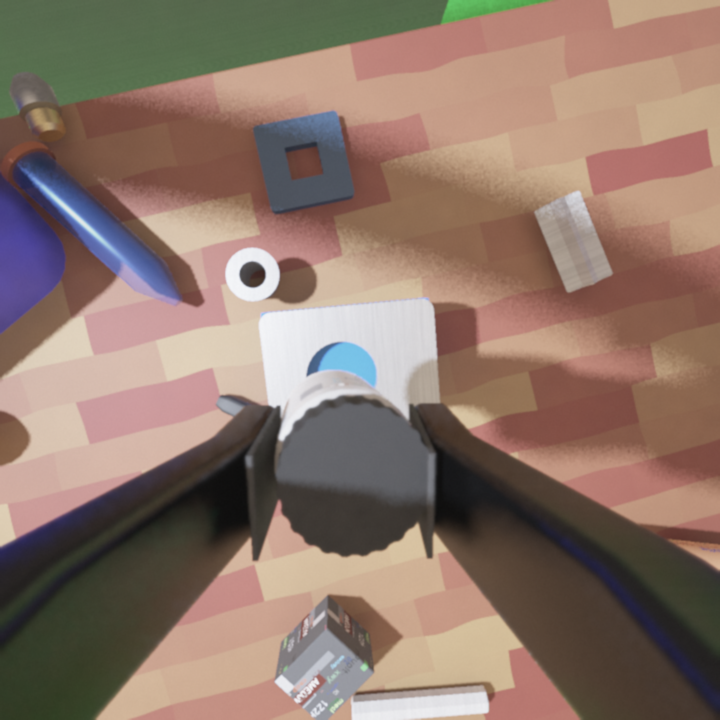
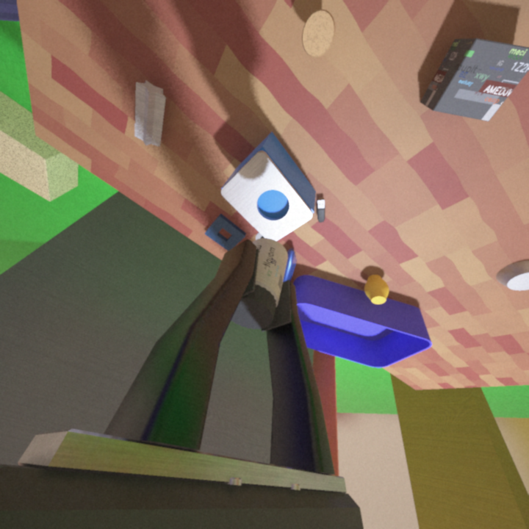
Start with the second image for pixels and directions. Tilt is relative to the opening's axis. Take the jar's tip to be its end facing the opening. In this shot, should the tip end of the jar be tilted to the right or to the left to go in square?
It should be tilted to the left.
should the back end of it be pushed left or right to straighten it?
right
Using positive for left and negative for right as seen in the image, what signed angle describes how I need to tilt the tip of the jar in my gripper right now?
5°
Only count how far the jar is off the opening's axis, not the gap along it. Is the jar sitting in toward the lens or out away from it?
out
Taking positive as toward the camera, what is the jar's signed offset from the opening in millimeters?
-3.3 mm
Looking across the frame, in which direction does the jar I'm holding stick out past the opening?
To the right.
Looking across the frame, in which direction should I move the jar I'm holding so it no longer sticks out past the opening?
To the left.
